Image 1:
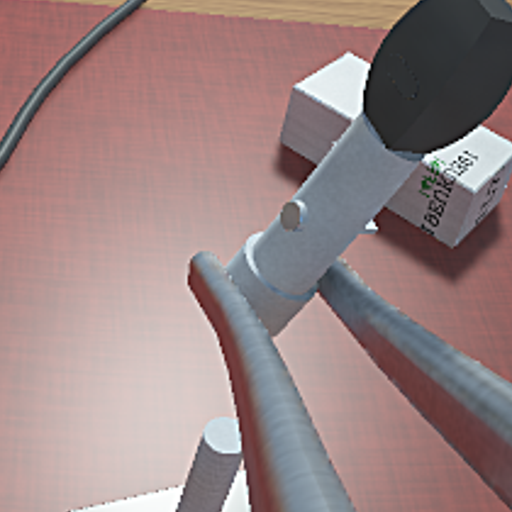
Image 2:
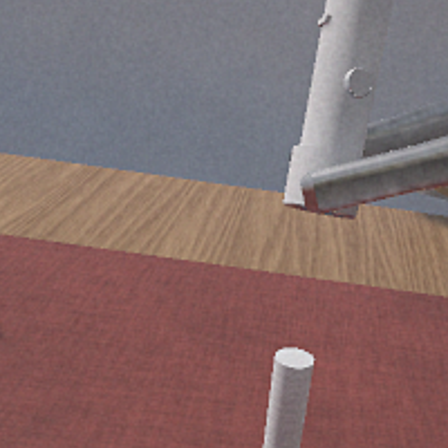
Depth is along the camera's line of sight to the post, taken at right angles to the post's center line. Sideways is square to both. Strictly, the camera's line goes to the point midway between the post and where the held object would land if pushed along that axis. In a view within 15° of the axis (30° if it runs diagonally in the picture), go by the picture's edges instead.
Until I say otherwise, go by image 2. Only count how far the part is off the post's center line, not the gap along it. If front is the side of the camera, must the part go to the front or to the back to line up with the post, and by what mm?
To the back, 4.1 mm.

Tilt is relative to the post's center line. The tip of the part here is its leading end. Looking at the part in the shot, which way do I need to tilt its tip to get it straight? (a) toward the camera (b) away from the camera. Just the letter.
b

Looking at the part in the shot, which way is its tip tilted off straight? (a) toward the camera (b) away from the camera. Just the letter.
a

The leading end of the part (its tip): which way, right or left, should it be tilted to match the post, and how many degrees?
Right, 3°

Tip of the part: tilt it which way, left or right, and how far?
3° to the right
